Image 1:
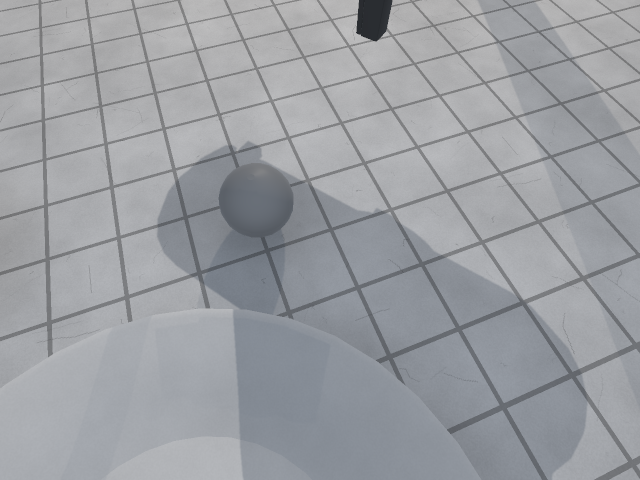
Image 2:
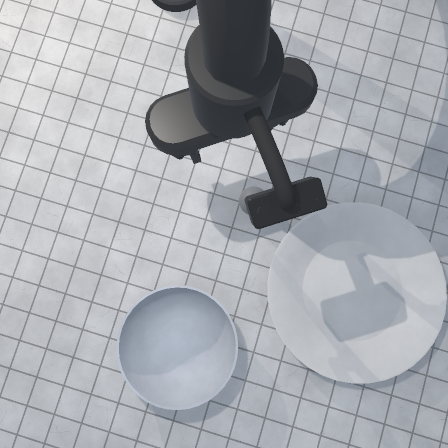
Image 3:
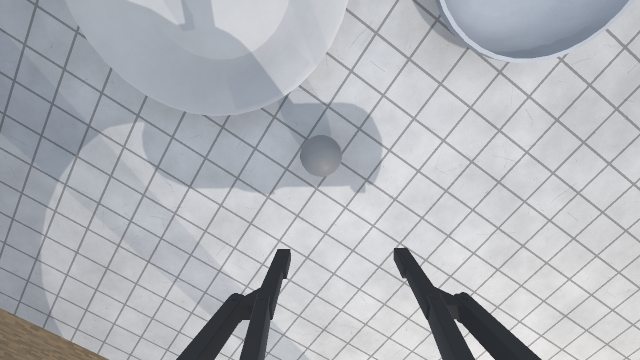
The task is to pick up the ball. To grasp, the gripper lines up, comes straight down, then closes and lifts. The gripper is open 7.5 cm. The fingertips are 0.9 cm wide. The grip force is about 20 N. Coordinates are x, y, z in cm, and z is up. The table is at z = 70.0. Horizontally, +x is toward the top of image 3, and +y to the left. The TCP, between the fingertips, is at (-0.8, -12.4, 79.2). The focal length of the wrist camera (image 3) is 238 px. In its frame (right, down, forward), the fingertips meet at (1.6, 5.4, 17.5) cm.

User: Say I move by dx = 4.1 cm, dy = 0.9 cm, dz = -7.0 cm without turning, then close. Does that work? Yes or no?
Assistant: Yes
